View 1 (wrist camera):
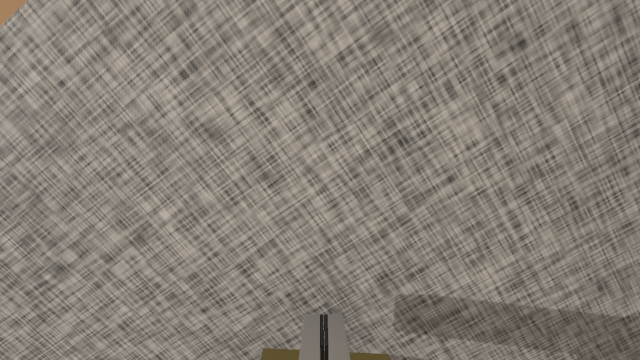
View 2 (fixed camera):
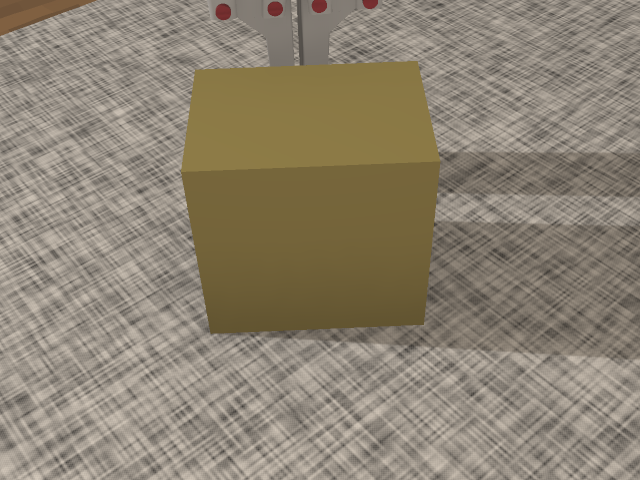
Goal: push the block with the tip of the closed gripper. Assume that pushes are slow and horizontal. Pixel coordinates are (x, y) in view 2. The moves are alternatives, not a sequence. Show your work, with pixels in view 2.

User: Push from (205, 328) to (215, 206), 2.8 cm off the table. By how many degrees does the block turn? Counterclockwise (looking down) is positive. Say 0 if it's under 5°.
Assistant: Center of mass: (312, 199)
Looking along the push, its line passes 2.9 cm left of the center of mass.
Pushing on the left turns it clockwise.
Answer: -44

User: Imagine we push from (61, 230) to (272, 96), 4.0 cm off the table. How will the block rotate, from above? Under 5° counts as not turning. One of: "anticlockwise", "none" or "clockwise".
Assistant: Center of mass: (312, 199)
Looking along the push, its line passes 3.5 cm left of the center of mass.
Pushing on the left turns it clockwise.
Answer: clockwise
